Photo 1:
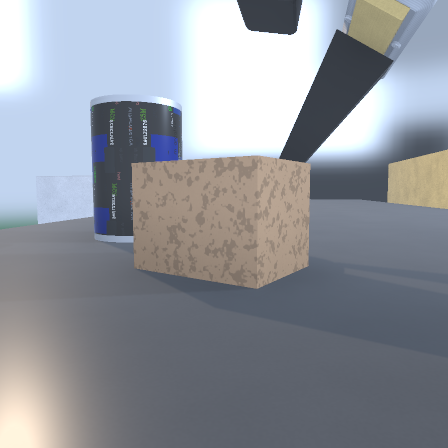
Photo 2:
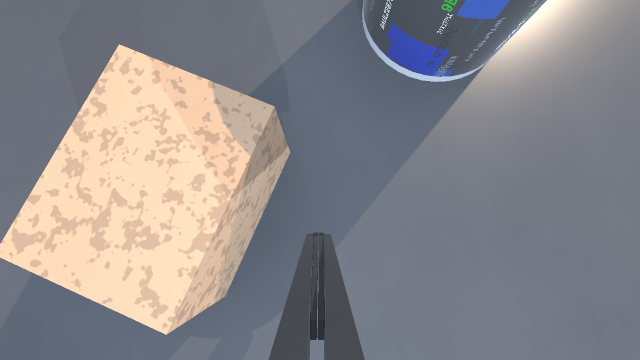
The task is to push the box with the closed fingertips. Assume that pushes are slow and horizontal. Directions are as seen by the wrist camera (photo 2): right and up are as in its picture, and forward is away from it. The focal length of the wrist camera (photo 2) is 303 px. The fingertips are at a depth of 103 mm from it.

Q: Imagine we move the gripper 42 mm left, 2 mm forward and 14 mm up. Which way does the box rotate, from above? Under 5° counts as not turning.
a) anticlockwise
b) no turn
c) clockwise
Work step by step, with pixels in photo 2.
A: The push goes from [318, 240] to [199, 199].
In photo 2, it goes mostly left.
The center of mass is at [180, 190]. Projected to the push's height, it's at [168, 186].
The push's line passes through the center of mass.
Pushing left, through the center of mass, slides it with almost no turn.
Answer: b

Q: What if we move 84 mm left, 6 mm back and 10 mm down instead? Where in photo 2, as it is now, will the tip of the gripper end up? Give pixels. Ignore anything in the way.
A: [55, 276]

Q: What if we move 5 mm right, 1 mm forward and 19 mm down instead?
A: [333, 294]

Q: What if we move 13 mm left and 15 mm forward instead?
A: [285, 233]

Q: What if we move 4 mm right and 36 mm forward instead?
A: [328, 225]

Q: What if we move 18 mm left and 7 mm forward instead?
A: [269, 236]

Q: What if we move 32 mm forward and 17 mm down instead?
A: [319, 264]
